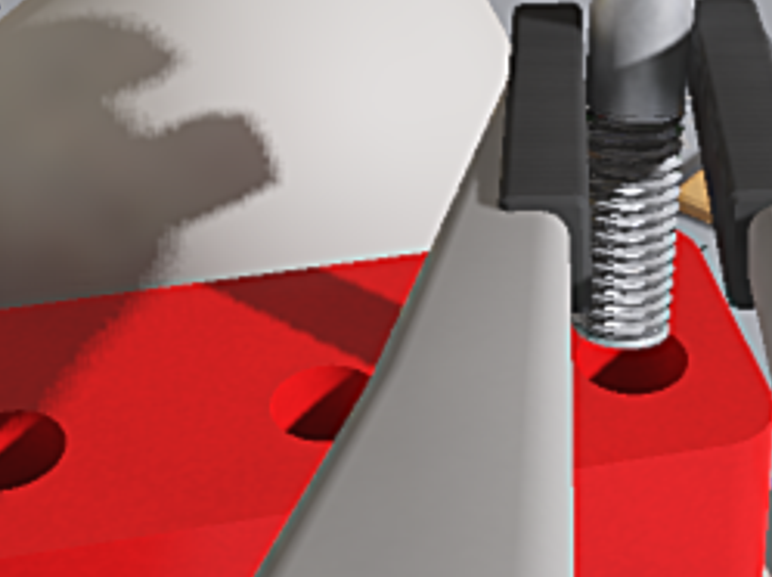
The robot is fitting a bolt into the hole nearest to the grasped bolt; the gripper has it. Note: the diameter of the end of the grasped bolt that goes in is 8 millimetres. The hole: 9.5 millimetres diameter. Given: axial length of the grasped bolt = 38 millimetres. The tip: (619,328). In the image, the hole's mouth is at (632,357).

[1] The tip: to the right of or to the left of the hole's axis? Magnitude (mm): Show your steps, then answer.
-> Tip at (619,328), hole at (632,357)
Gap along the axis ≈ 9.4 mm
Pushed straight in, it lands at (617,419)
Its miss has a component of 13.7 px left
Scale that way ≈ 12.09 px/mm
Offset = 13.7 / 12.09 = 1.1 mm
Answer: Left, 1.1 mm
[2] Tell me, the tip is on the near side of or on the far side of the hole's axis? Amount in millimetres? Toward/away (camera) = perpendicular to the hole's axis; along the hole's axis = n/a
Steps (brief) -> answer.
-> Tip at (619,328), hole at (632,357)
Gap along the axis ≈ 9.4 mm
Pushed straight in, it lands at (617,419)
Its miss has a component of 62.1 px to the near side
Scale that way ≈ 7.98 px/mm
Offset = 62.1 / 7.98 = 7.8 mm
Answer: Near side, 7.8 mm
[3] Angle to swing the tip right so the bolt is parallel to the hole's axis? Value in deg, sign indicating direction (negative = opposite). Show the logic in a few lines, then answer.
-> Tip at (619,328)
20 mm back along its center line: (635,86)
If it were straight, that would be at (623,114)
The difference has a component of 11.5 px right
At about 13.44 px/mm, that's 11.5 / 13.44 = 0.9 mm
Its top leans asin(0.9 / 20) = 3° that way, so its tip points left
Answer: +3
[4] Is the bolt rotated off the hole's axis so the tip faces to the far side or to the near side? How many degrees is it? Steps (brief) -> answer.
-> If it were straight, the bolt would be seen about 51° from end-on
It's seen about 65° from end-on
Its top leans 65 - 51 = 14° to the far side, so its tip points to the near side
Answer: Near side, 14 degrees
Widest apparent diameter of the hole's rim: 112 px
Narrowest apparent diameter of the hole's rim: 72 px
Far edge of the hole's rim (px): (632,322)
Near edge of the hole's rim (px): (631,395)
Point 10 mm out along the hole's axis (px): (634,263)
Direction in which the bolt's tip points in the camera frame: [-0.04, 0.96, 0.28]
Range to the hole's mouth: 16.4 cm
